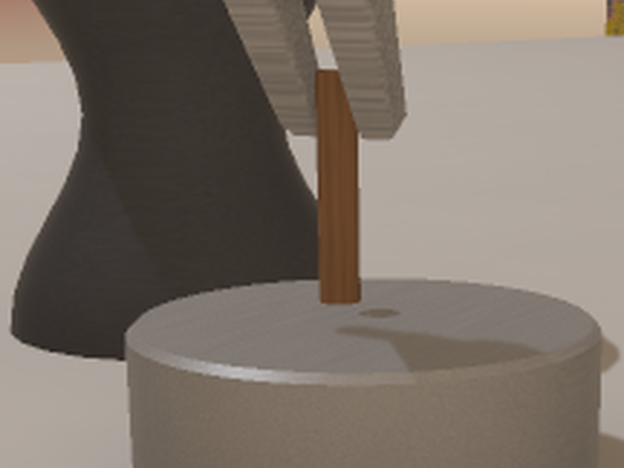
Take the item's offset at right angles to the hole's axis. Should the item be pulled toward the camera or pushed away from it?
pushed

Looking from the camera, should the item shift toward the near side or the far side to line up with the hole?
Far side

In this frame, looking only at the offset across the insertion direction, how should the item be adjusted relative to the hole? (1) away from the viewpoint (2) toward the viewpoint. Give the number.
1

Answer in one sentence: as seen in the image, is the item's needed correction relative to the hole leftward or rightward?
Its needed correction is rightward.

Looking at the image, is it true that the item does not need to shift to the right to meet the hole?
No
